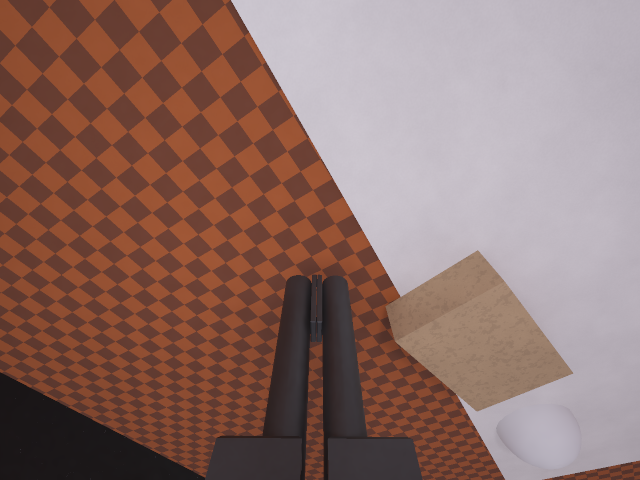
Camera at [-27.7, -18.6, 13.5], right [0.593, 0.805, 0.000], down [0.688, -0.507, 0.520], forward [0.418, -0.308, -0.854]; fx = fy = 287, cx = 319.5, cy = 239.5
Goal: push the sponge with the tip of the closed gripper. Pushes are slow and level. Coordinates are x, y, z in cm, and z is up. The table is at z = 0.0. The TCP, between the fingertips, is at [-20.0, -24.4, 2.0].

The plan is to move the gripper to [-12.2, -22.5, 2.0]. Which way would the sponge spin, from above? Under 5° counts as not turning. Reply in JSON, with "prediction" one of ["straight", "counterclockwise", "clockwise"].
{"prediction": "counterclockwise"}
